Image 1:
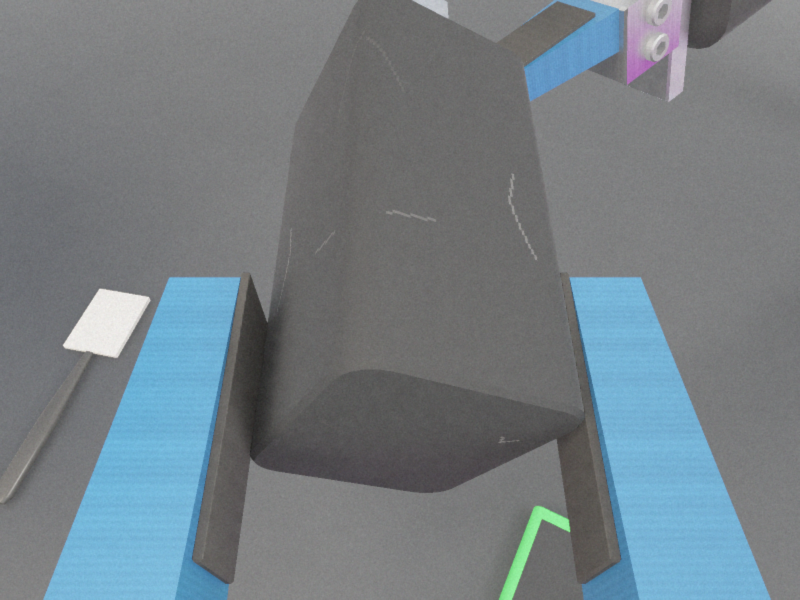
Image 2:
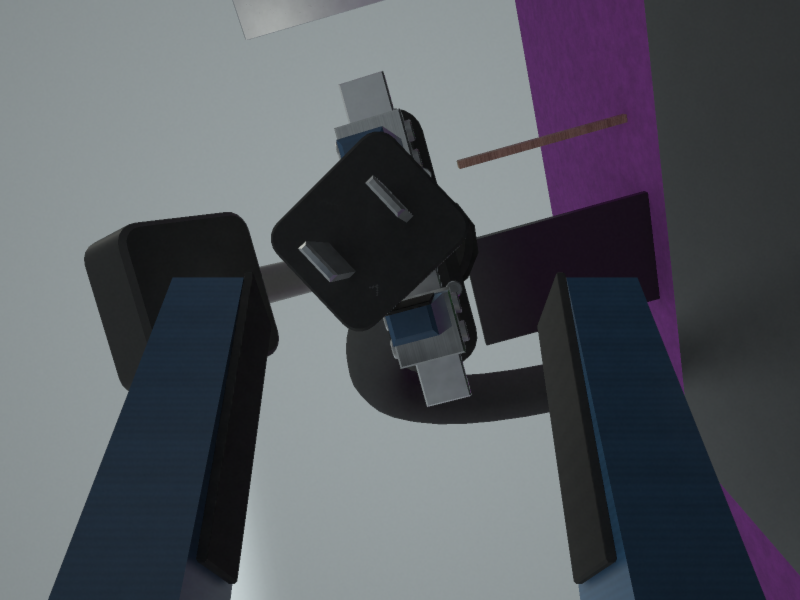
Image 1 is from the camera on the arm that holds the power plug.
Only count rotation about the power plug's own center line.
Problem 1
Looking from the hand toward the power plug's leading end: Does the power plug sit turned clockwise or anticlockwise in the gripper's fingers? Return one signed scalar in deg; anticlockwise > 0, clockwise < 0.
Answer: -28
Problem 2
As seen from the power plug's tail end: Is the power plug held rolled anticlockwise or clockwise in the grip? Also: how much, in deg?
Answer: clockwise, 28 degrees
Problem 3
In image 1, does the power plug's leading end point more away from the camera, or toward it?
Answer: away
